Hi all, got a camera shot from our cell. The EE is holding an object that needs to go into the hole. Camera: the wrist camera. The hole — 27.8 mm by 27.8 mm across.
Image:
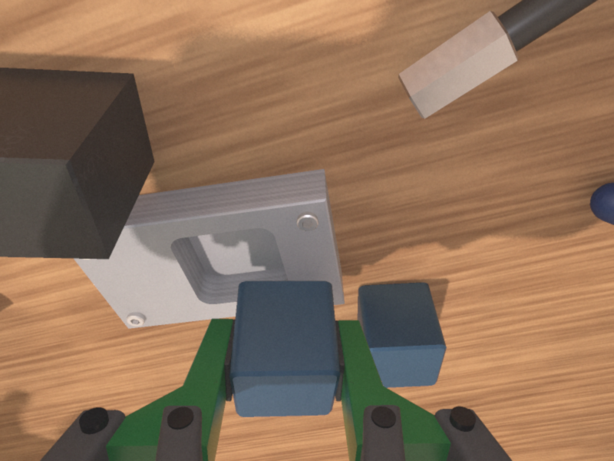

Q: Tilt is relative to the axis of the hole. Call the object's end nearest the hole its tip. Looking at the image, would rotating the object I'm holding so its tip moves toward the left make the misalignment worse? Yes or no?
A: Yes
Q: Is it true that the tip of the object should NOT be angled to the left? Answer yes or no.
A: yes
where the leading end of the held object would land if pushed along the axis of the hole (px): x=286, y=283
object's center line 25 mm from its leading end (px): x=284, y=396
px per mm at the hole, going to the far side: 2.4
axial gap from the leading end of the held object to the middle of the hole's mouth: 7.9 mm
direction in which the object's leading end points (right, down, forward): [-0.05, -0.72, 0.70]
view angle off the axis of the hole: 48.3°
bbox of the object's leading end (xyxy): [241, 280, 329, 327]
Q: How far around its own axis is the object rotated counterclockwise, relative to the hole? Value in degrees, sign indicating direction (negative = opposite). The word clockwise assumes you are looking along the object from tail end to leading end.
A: -12.4
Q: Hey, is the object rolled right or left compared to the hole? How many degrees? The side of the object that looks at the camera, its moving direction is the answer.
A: right, 12.4°
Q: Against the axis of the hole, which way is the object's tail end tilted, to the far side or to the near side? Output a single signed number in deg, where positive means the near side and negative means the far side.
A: -3.1
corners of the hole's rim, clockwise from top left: x=165, y=240, x=271, y=226, x=292, y=295, x=201, y=305
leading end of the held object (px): x=285, y=305
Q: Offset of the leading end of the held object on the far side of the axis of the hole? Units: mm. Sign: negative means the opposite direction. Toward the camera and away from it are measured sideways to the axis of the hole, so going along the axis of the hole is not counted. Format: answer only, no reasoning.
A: 4.1
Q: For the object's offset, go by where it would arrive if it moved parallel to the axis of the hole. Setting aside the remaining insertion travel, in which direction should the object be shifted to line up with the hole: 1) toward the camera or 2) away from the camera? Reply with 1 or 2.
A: 1
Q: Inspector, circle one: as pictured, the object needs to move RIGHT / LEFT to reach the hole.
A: Left
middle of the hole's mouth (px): x=233, y=269
